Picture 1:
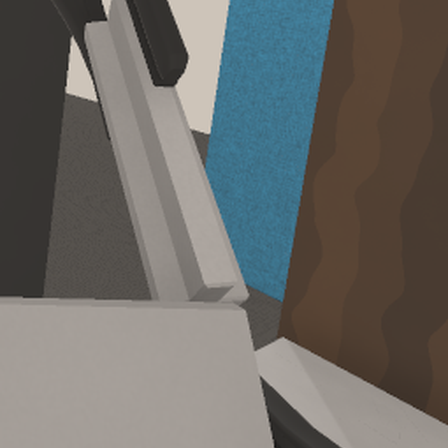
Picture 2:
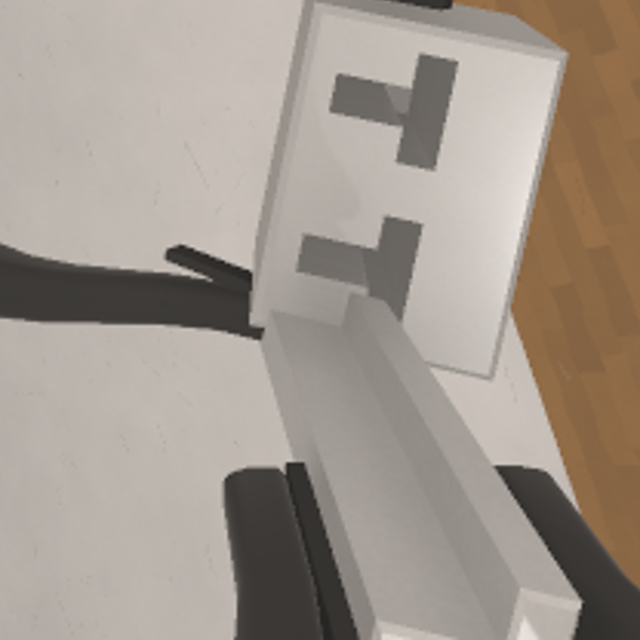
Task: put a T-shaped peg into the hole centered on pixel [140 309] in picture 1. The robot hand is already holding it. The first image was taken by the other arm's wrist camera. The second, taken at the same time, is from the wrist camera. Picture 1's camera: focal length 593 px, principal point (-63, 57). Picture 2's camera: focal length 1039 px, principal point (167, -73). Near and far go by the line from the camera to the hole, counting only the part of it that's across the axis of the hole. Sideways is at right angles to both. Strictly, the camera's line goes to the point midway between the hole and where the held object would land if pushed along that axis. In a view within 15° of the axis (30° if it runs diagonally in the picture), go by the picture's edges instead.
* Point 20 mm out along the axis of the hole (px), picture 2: (367, 331)
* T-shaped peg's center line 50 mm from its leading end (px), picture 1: (134, 58)
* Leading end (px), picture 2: (317, 339)
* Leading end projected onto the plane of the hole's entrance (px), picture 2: (317, 333)
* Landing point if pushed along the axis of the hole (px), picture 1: (211, 309)
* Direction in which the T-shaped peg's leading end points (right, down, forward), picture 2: [-0.03, -0.01, 1.00]

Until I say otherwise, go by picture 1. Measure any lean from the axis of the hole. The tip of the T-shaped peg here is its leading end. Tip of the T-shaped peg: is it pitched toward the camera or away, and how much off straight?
Toward, 5°

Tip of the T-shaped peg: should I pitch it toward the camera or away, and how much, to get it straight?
Away, 5°
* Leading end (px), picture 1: (209, 298)
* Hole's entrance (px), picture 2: (355, 264)

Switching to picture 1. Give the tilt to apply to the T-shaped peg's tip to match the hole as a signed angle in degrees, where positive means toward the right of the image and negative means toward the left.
-7°

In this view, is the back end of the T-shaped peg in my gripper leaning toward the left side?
Yes

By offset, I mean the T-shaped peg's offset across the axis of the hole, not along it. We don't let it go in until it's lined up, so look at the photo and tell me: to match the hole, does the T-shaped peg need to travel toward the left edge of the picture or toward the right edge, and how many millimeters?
Toward the left edge, 11 mm

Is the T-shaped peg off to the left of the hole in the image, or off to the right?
It's off to the right.
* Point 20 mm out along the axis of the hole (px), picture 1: (125, 194)
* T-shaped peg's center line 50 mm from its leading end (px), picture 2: (416, 566)
